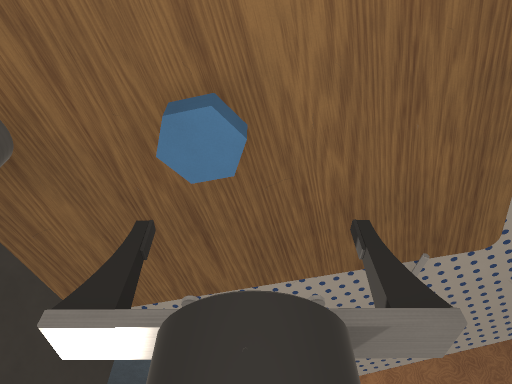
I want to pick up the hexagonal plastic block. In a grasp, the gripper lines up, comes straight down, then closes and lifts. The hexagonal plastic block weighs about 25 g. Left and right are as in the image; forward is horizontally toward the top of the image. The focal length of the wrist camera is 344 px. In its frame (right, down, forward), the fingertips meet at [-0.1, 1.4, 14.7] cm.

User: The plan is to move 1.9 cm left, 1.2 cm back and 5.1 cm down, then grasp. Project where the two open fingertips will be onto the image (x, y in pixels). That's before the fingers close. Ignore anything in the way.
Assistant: [145, 176] and [294, 176]

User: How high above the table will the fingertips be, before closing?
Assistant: 2.0 cm

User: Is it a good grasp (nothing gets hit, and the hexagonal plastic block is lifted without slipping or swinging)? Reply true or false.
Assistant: false
